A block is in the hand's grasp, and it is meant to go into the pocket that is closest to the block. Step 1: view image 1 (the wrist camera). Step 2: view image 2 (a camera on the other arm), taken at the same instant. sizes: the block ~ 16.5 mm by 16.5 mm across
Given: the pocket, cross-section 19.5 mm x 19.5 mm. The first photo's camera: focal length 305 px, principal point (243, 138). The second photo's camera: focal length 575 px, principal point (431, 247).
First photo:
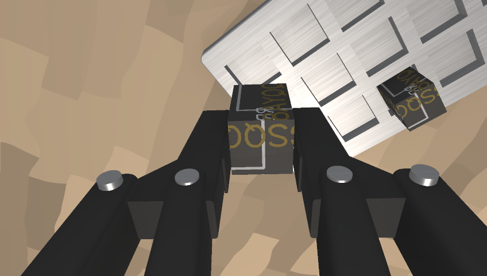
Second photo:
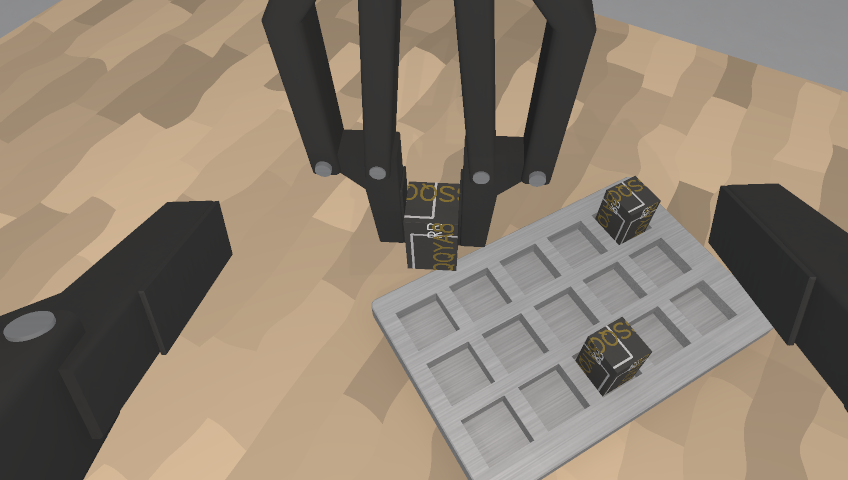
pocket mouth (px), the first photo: (253, 70)
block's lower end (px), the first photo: (260, 107)
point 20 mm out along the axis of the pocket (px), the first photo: (253, 86)
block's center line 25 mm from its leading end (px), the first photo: (261, 147)
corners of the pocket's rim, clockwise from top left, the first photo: (223, 66), (257, 41), (282, 74), (248, 97)
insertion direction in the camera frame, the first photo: [0.02, -0.51, 0.86]
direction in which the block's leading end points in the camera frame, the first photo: [0.04, -0.50, 0.86]
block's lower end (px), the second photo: (433, 249)
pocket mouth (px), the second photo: (427, 321)
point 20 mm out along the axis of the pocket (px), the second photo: (427, 297)
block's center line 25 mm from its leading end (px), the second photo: (432, 203)
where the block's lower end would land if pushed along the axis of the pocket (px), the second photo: (433, 314)
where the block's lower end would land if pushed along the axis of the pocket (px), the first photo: (257, 63)
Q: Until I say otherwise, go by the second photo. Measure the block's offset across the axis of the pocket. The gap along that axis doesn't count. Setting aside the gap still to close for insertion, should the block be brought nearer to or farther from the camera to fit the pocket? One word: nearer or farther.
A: nearer
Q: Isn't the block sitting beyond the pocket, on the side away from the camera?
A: Yes
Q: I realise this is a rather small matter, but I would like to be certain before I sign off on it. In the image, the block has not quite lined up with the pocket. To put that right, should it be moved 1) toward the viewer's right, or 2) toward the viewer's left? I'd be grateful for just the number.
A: 2
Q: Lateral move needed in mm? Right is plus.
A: -2.3 mm
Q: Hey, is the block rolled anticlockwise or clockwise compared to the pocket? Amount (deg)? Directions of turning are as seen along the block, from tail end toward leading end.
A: clockwise, 34.3°
